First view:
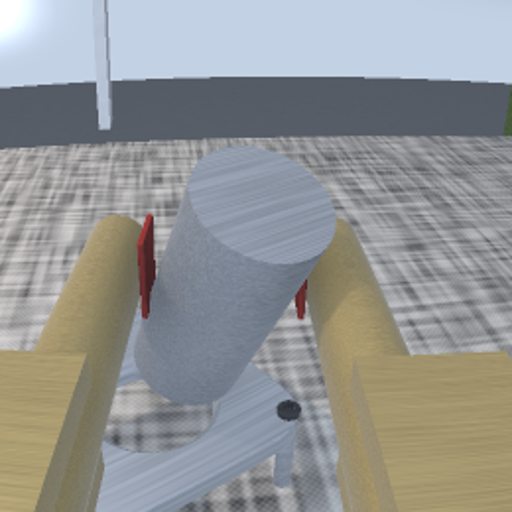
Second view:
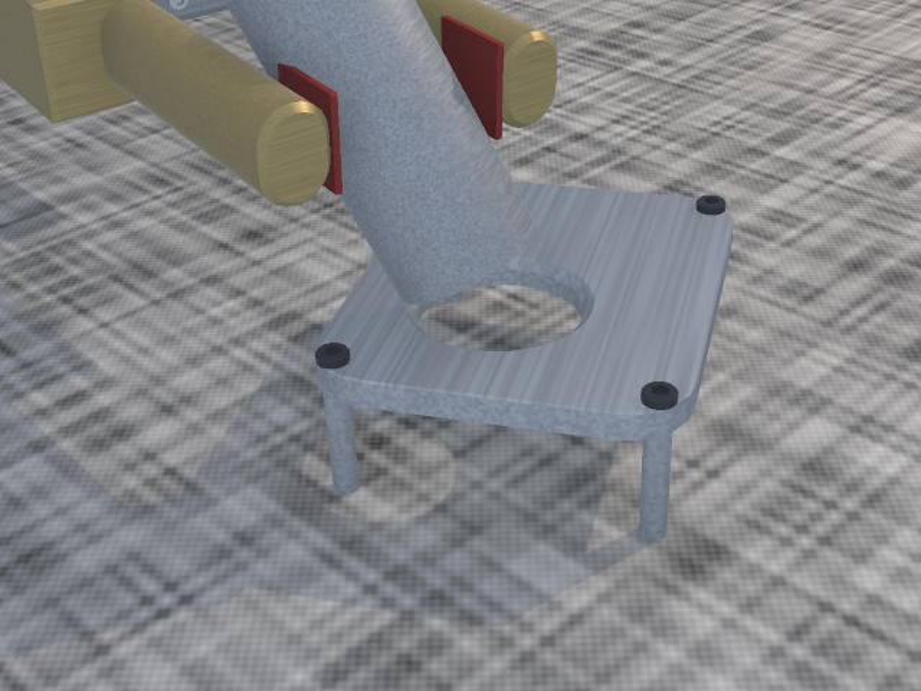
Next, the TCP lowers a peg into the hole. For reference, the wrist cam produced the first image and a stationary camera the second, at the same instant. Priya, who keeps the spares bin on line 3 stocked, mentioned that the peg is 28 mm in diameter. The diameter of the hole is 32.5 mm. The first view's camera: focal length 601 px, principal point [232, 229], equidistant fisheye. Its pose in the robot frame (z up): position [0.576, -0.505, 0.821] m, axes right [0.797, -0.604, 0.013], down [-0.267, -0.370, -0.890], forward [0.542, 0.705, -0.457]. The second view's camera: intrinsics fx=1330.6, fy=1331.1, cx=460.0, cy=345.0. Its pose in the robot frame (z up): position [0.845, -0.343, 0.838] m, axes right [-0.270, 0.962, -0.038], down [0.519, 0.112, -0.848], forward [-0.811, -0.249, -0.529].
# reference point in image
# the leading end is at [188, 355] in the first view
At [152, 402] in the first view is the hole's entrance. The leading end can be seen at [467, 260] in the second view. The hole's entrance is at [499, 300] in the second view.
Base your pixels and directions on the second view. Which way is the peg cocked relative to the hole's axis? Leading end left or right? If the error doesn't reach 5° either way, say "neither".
Right

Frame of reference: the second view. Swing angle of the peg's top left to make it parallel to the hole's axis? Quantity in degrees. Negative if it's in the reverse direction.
-26

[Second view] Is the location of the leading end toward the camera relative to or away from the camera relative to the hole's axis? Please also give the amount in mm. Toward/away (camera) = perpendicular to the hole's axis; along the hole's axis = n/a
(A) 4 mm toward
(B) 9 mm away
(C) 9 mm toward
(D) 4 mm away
C

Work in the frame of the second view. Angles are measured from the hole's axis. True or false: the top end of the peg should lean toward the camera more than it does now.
True

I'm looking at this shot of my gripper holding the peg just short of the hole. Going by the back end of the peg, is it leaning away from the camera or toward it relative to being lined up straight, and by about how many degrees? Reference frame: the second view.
Away from the camera, 8°
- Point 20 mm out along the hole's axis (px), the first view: [146, 343]
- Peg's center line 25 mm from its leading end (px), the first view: [213, 303]
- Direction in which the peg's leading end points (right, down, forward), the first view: [-0.29, 0.62, 0.73]
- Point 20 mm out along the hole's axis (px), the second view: [497, 207]
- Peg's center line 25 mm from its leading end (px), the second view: [400, 141]
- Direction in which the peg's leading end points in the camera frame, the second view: [0.47, 0.81, 0.36]
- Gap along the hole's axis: 14 mm
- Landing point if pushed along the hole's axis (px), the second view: [470, 325]
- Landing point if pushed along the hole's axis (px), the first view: [189, 394]

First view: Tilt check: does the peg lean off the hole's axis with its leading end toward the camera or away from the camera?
Away

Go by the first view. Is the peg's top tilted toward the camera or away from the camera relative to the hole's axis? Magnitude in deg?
24° toward
